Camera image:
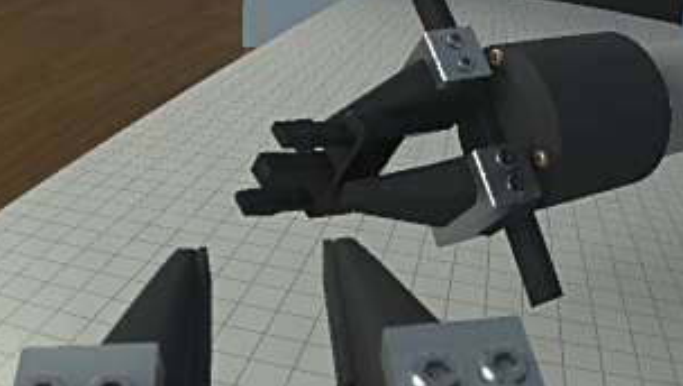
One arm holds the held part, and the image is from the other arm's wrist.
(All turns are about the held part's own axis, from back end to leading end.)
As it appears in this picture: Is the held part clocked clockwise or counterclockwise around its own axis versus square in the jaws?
Counterclockwise
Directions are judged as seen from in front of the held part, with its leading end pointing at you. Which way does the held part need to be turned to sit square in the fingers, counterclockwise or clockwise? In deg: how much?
Clockwise, 19°
